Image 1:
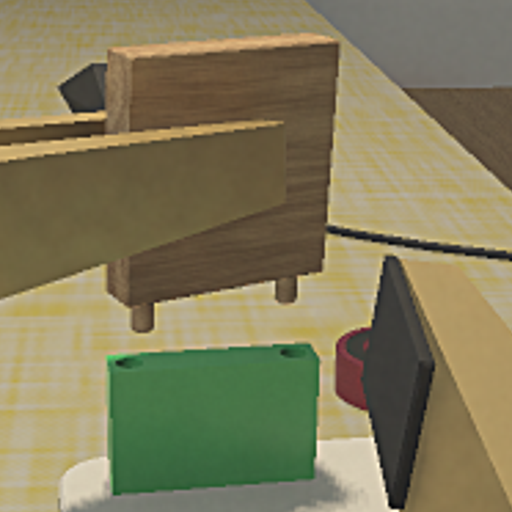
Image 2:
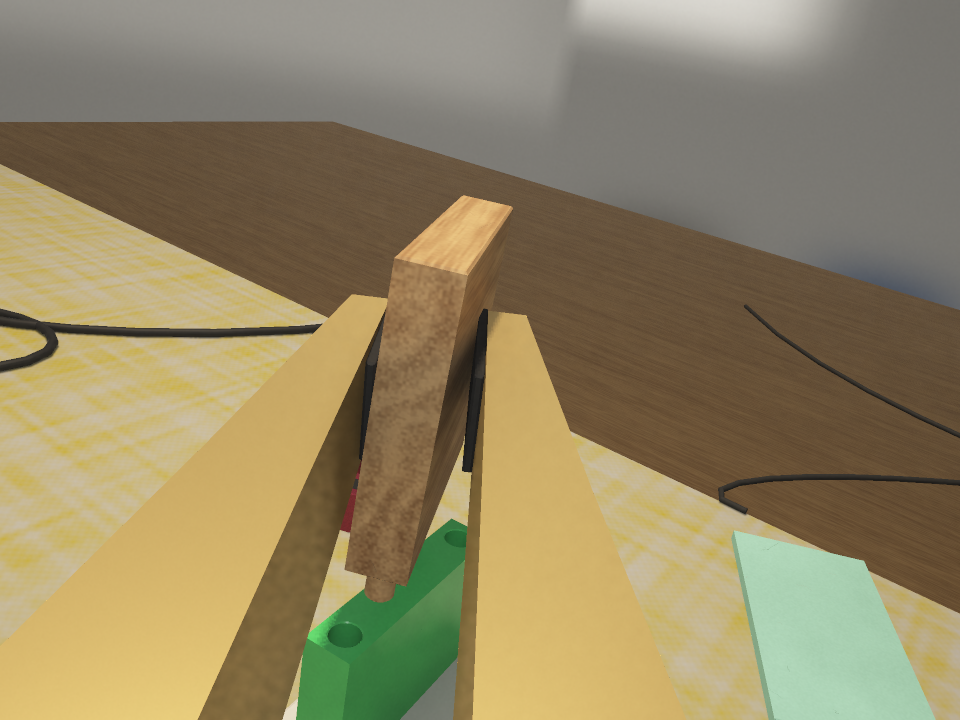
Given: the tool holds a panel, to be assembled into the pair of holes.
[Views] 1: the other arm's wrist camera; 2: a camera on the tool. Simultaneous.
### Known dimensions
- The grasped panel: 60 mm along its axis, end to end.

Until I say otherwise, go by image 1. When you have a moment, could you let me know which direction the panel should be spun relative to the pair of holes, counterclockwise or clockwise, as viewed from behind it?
Clockwise
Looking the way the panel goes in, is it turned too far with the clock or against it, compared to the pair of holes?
Against it
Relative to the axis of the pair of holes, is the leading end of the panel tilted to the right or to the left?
left
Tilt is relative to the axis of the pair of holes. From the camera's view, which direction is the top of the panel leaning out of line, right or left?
Right
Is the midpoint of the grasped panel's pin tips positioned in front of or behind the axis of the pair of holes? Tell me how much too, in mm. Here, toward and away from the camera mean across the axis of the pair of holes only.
2.9 mm behind
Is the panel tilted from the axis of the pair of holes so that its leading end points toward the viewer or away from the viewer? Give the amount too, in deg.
0.8° away
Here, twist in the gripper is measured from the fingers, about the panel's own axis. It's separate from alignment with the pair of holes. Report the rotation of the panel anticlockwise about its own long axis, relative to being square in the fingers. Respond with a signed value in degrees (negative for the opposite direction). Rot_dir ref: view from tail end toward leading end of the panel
-7.8
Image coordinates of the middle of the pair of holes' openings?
(212, 357)
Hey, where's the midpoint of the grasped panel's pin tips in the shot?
(216, 315)
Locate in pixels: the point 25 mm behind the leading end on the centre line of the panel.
(220, 207)
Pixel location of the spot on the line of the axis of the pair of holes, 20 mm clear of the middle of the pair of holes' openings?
(213, 272)
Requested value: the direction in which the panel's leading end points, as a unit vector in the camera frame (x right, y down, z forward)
[-0.03, 0.92, 0.39]
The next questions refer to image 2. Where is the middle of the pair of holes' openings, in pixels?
(407, 581)
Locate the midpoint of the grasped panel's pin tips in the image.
(405, 534)
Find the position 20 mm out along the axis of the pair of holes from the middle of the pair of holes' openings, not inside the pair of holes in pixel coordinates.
(421, 493)
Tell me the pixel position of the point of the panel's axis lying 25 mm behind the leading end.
(427, 417)
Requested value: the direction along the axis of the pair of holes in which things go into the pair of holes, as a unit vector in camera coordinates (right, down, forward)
[-0.17, 0.90, 0.40]
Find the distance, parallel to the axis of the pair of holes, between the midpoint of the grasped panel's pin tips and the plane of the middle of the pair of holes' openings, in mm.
8.9 mm
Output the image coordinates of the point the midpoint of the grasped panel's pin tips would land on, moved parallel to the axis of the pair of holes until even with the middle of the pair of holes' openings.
(399, 571)
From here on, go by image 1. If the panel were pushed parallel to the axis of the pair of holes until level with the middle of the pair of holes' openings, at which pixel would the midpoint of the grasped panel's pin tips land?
(215, 352)
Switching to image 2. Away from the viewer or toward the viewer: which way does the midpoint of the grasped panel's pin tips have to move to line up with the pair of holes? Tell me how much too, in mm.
2.5 mm toward
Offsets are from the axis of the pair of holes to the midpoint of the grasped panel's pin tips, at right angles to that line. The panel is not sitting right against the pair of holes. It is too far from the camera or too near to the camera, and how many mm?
Too far from the camera, by 2.5 mm.
